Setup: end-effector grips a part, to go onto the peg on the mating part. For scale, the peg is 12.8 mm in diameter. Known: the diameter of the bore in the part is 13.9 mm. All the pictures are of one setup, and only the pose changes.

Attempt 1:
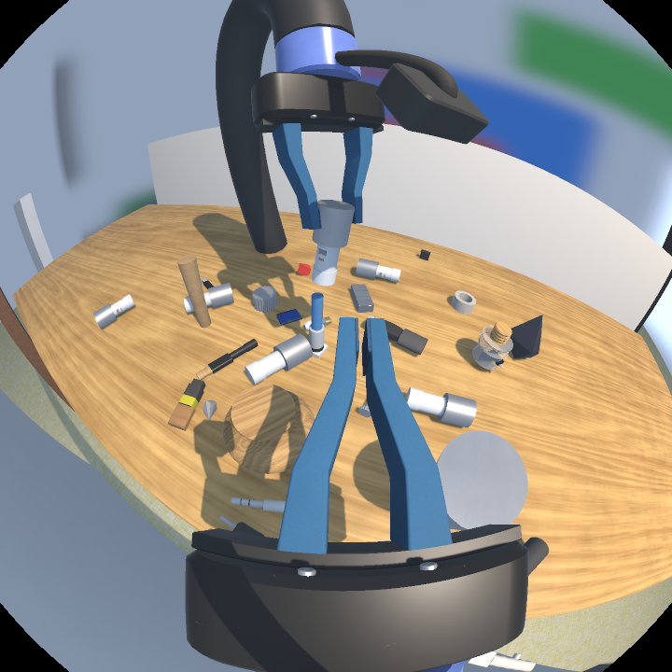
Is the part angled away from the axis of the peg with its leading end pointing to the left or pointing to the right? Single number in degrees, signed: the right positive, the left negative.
-6
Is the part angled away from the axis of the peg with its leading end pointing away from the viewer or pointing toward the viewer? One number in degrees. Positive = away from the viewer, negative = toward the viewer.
-2
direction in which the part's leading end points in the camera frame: [-0.17, 0.74, 0.66]
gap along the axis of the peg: 25 mm

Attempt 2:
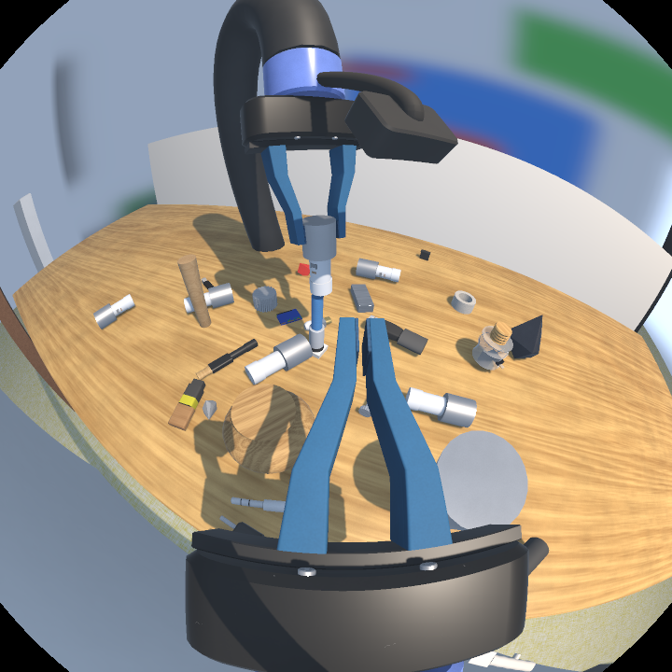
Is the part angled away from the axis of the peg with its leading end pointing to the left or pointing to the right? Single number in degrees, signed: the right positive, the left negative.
4
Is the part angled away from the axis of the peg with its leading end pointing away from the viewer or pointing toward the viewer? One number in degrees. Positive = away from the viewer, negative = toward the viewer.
-2
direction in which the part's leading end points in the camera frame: [0.01, 0.74, 0.68]
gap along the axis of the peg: 7 mm

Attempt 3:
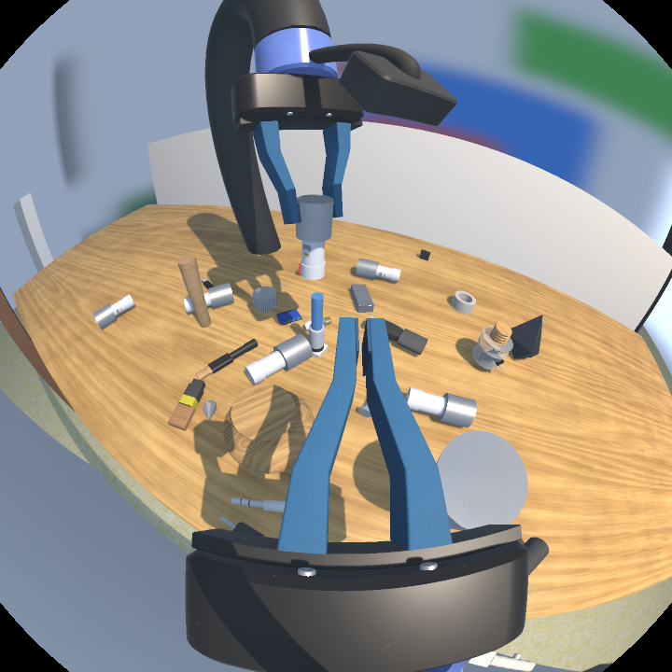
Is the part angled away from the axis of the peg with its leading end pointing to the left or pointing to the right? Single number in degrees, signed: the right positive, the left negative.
0
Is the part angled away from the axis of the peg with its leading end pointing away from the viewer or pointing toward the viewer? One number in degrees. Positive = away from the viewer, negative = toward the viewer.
0
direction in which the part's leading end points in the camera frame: [-0.06, 0.71, 0.70]
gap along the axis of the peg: 28 mm

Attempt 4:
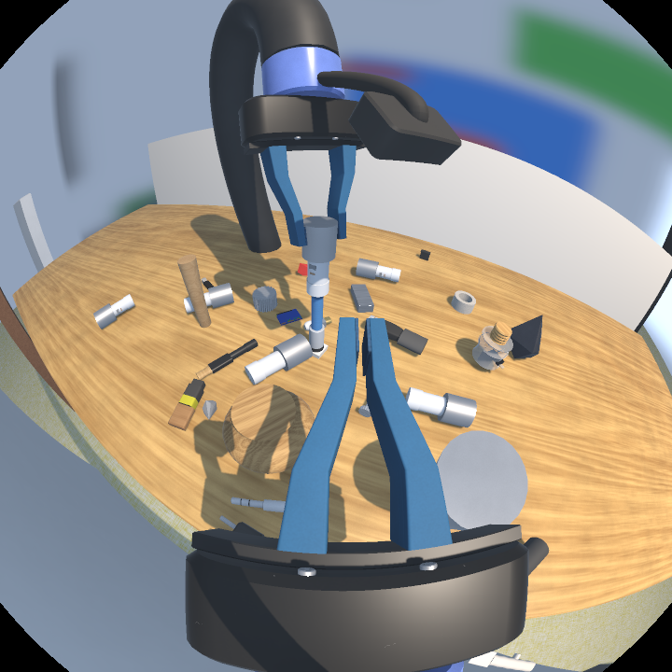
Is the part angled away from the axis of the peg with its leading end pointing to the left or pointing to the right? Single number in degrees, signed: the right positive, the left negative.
0
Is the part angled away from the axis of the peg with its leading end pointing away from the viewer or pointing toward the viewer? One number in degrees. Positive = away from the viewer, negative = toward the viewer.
0
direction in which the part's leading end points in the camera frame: [-0.06, 0.71, 0.70]
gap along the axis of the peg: 7 mm

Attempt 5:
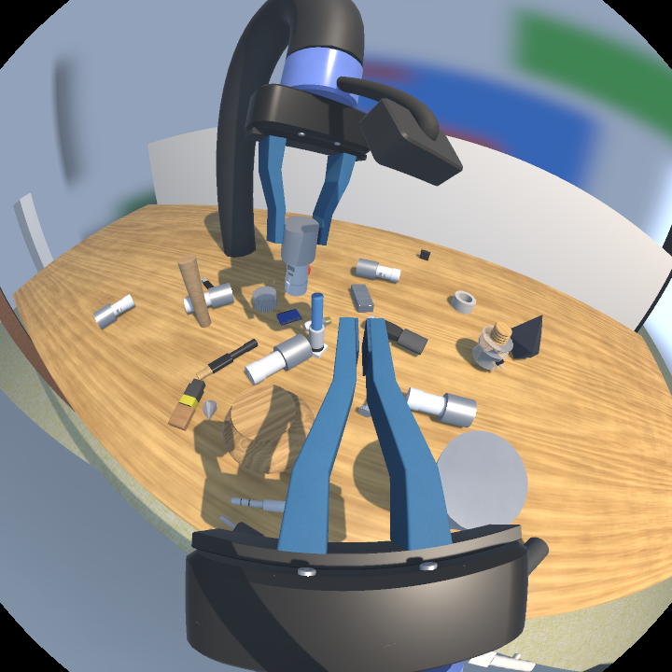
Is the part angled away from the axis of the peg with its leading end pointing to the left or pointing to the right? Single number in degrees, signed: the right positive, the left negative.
-4
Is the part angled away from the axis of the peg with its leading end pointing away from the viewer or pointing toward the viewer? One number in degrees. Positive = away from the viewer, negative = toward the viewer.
8
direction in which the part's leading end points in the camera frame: [-0.15, 0.61, 0.77]
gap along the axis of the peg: 8 mm
